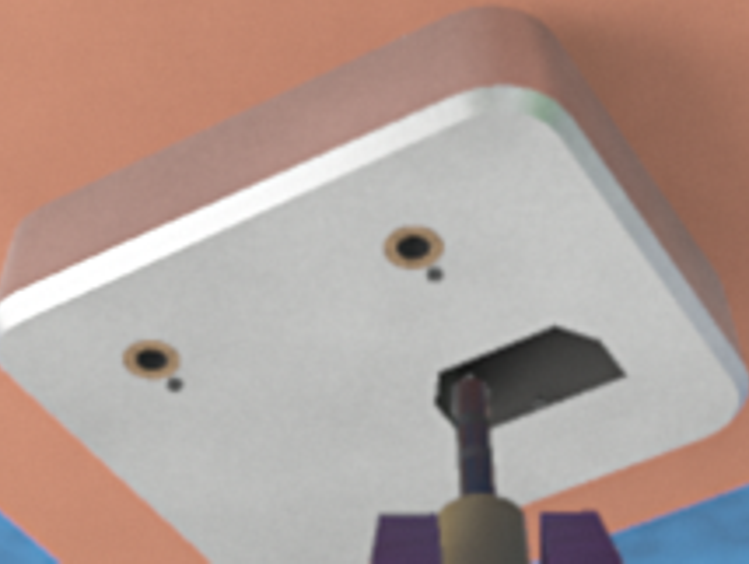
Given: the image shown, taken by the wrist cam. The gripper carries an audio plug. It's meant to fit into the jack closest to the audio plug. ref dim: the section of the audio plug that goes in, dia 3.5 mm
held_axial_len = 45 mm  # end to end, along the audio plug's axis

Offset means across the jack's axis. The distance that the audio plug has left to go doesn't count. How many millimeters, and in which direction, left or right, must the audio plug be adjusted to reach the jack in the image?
5.1 mm, left
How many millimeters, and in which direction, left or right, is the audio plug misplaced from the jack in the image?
5.1 mm, right
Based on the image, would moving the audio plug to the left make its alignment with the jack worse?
No
